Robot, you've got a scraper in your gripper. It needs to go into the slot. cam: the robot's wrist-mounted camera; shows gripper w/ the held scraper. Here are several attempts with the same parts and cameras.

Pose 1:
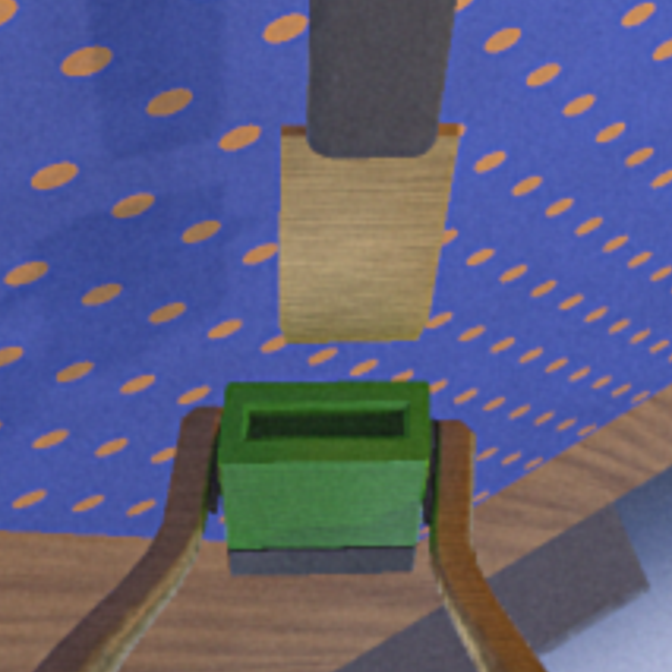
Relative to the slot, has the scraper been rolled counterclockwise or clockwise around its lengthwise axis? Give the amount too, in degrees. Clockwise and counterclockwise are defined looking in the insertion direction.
counterclockwise, 2 deg

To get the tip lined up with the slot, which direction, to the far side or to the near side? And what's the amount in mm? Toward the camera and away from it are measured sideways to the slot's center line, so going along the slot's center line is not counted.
near side, 5 mm
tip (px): (352, 339)

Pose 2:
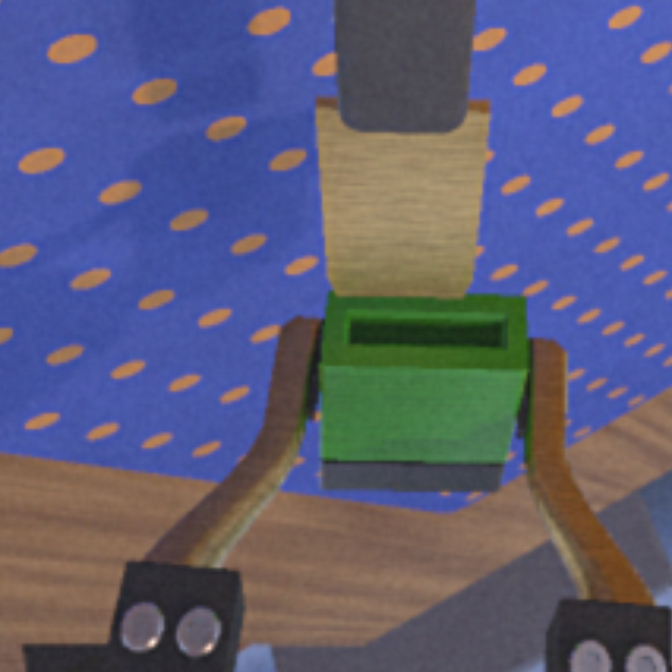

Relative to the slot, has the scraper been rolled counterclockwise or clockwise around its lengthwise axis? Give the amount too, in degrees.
0 deg

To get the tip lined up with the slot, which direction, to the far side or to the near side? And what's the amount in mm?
near side, 2 mm
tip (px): (400, 293)

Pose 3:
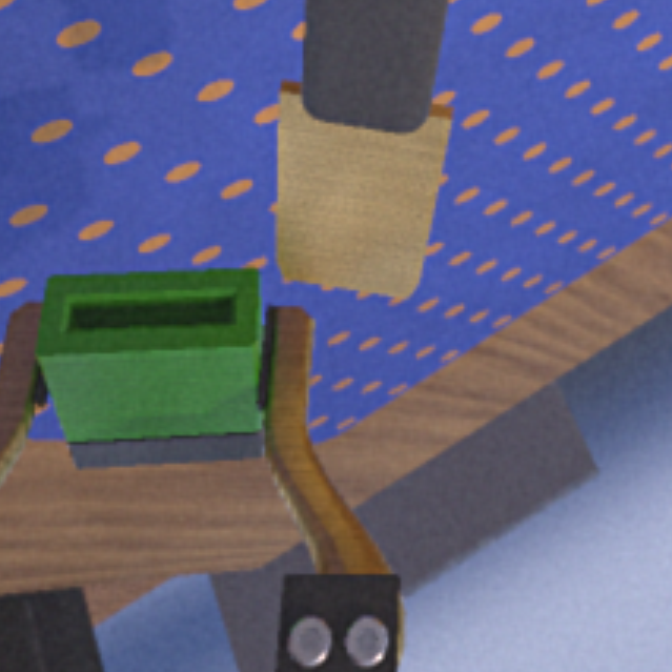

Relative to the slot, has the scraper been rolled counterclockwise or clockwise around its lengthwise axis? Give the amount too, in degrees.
clockwise, 11 deg
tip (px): (346, 286)

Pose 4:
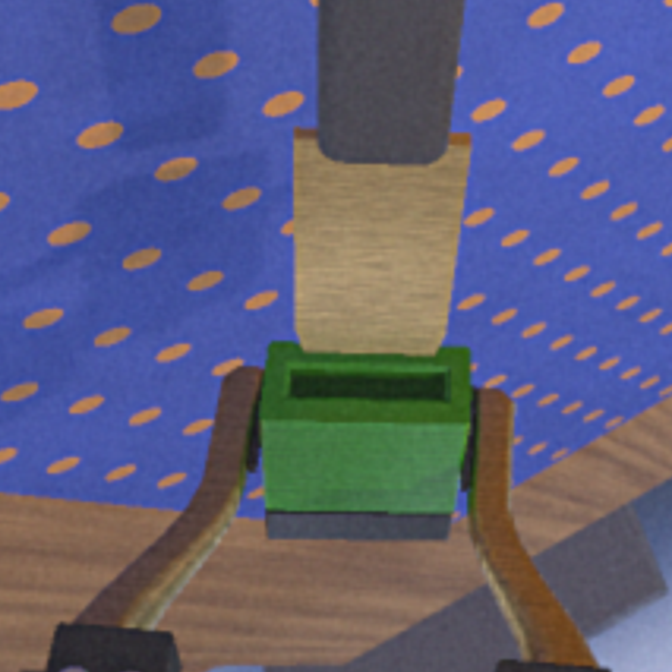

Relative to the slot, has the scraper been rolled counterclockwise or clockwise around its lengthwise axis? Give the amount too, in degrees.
0 deg

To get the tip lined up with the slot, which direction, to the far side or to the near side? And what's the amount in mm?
0 mm
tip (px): (369, 350)

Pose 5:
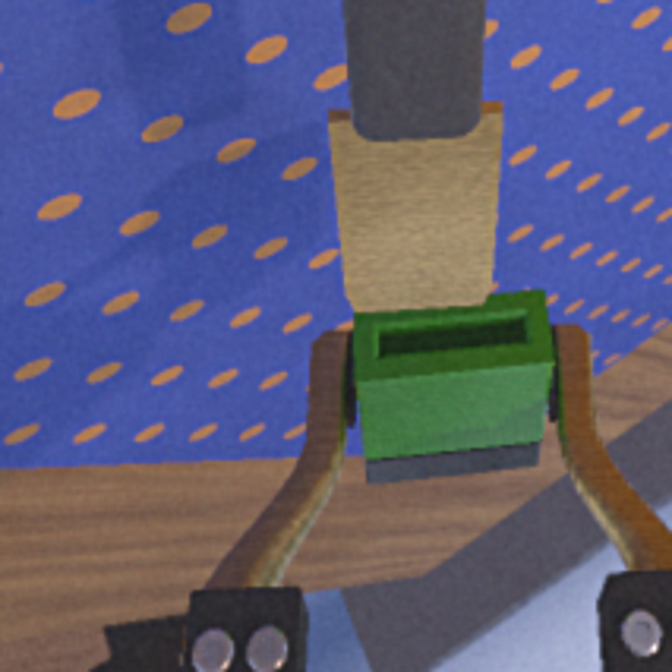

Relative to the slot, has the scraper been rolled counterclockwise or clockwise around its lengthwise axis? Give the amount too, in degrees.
clockwise, 2 deg

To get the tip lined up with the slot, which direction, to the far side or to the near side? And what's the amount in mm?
far side, 2 mm
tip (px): (419, 305)

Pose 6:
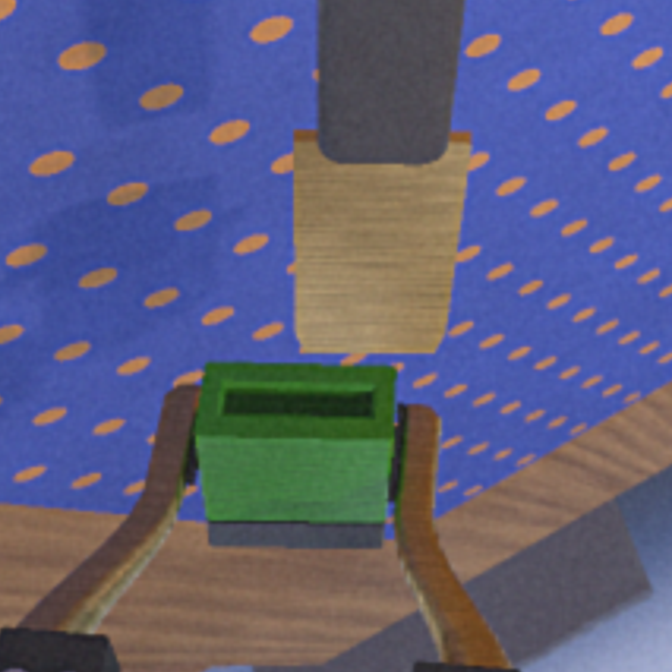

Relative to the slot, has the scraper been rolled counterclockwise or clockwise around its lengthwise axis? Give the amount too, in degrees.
counterclockwise, 2 deg

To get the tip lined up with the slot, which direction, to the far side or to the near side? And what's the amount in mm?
far side, 5 mm
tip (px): (369, 350)

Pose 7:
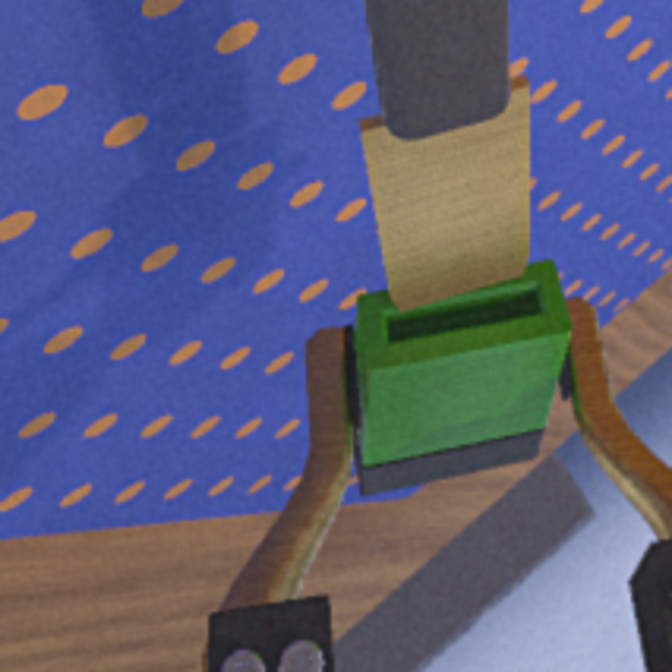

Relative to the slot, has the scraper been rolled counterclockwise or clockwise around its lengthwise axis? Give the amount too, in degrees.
counterclockwise, 3 deg

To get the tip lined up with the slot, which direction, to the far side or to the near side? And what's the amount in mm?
near side, 2 mm
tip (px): (461, 290)
